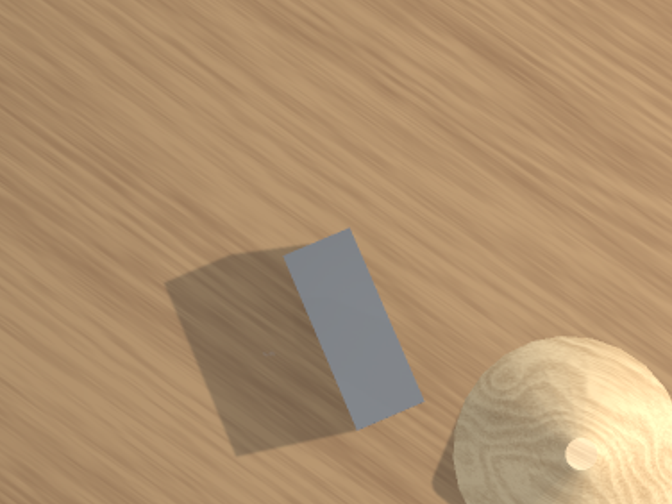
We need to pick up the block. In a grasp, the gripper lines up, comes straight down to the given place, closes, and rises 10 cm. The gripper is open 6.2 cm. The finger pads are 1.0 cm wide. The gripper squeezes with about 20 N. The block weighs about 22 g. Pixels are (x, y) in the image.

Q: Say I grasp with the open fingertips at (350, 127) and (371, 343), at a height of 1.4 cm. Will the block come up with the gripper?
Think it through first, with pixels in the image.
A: Way in: a finger hits the block at (355, 342).
Answer: No.
